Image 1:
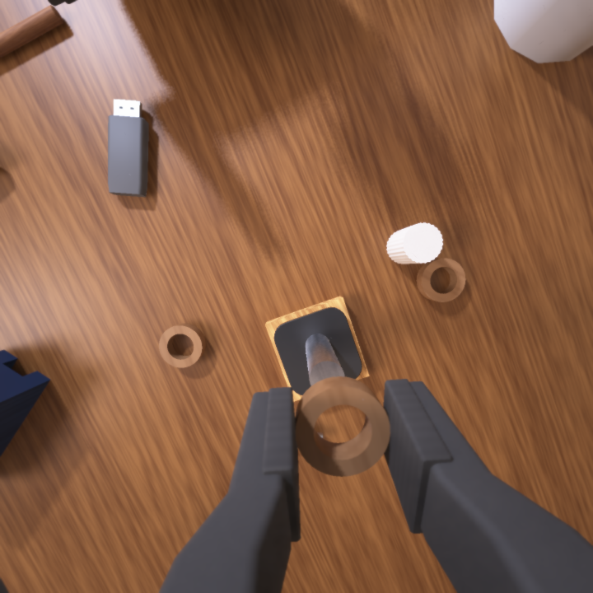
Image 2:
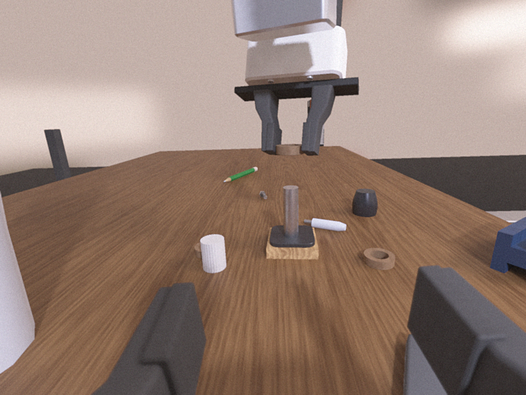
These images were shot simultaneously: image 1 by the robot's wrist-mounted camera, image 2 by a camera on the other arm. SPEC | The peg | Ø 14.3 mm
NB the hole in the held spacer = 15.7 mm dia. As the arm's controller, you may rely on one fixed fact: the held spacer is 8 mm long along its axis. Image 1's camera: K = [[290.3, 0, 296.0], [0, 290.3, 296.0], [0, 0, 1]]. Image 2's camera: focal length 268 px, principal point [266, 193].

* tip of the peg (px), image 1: [327, 378]
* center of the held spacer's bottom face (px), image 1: [338, 417]
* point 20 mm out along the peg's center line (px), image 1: [333, 400]
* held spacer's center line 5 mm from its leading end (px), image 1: [341, 427]
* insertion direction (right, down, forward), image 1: [0.00, -0.10, 1.00]
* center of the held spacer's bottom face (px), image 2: [290, 153]
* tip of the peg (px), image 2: [290, 187]
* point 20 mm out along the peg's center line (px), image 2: [290, 166]
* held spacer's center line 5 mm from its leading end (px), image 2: [290, 148]
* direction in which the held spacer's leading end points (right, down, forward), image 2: [0.03, 0.96, 0.27]
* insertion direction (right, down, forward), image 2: [0.03, 0.96, 0.27]
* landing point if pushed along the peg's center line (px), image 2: [290, 187]
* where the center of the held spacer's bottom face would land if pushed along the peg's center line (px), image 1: [327, 377]
